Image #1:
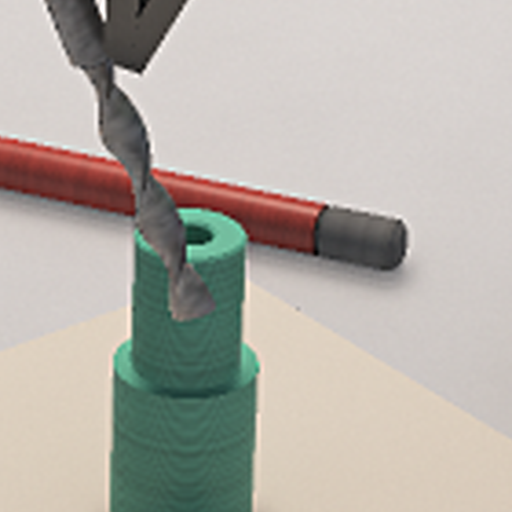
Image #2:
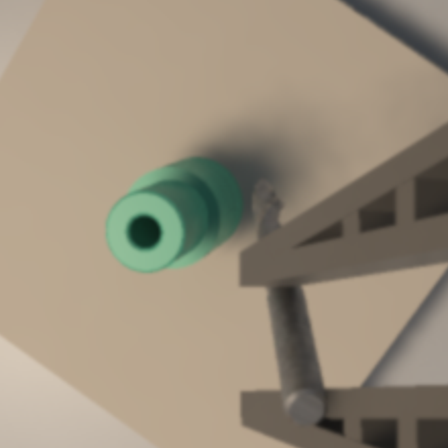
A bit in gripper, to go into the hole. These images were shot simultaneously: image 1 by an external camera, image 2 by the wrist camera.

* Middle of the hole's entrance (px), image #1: [190, 232]
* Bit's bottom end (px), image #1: [194, 312]
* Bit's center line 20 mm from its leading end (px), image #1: [136, 167]
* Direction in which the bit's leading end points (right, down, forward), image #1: [0.34, 0.76, 0.55]
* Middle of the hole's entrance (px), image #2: [144, 232]
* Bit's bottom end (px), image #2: [266, 192]
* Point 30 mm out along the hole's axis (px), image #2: [86, 263]
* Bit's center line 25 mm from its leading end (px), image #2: [279, 264]
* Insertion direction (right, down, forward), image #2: [0.24, -0.24, 0.94]
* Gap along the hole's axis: 1.0 mm
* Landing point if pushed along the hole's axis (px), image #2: [267, 191]
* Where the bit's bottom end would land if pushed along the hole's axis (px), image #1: [194, 320]
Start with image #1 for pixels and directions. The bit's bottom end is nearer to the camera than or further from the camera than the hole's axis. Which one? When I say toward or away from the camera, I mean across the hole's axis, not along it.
Nearer
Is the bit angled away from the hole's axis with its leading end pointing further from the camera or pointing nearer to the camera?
Further
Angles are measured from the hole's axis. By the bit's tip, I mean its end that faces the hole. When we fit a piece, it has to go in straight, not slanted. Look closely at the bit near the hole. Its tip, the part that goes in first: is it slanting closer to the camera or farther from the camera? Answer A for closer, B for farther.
B
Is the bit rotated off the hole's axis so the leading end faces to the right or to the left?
Right
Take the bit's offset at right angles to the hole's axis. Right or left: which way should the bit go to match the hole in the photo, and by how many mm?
Left, 0.8 mm
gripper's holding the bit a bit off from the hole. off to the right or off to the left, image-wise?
to the right
